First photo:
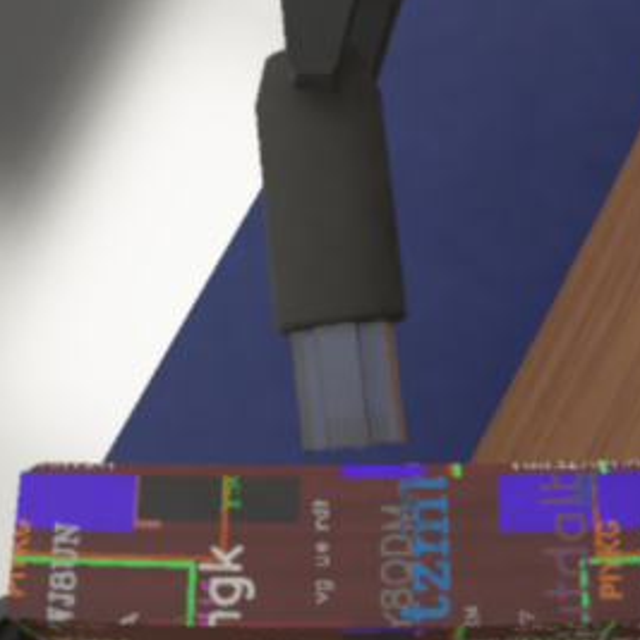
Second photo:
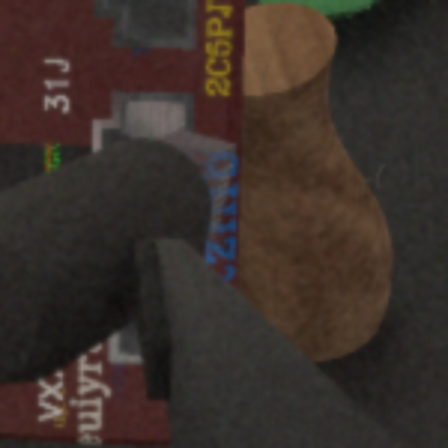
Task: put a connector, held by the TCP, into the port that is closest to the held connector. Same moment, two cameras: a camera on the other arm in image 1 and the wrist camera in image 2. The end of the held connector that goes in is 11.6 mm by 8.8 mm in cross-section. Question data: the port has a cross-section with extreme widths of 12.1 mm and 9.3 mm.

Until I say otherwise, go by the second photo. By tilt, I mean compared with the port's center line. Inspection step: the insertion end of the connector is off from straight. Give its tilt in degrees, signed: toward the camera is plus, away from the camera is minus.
-4.4°

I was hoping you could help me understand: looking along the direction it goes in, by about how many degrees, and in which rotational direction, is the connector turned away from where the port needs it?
9.6° clockwise

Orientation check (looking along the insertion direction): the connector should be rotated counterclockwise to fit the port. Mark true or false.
True

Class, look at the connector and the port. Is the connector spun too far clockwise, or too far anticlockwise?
clockwise

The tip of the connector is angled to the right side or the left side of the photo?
It is angled to the right side.

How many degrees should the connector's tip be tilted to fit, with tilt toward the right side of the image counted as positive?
-19.2°

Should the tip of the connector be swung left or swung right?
It should be swung left.

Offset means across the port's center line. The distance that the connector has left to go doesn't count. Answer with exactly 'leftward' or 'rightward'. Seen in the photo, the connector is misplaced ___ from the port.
rightward

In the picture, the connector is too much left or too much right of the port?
Too much right
